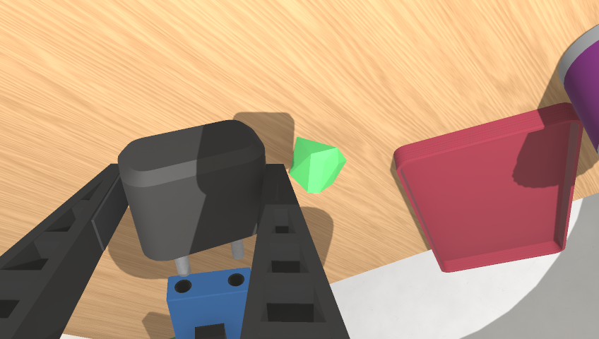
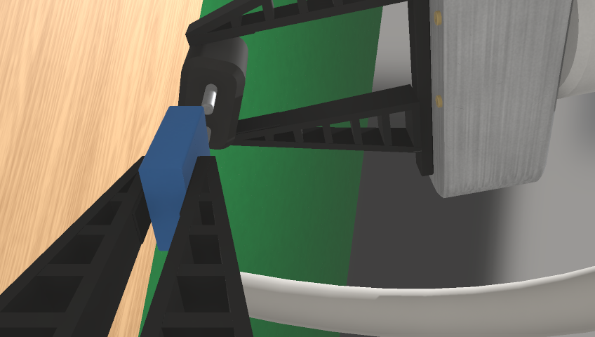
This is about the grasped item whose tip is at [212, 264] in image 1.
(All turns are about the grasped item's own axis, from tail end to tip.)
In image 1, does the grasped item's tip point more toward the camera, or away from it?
away
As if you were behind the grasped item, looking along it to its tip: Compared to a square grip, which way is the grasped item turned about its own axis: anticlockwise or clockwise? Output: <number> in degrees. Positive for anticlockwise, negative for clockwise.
25
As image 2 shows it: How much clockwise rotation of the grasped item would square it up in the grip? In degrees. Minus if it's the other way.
-25
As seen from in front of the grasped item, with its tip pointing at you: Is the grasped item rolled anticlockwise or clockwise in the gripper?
clockwise
